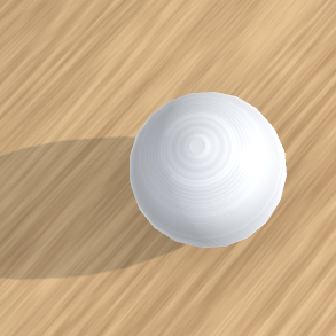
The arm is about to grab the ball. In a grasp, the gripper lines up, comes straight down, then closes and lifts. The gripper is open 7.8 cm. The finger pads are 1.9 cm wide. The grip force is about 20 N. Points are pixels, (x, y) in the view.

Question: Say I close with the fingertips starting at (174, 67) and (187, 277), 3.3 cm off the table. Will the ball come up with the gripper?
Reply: Yes.
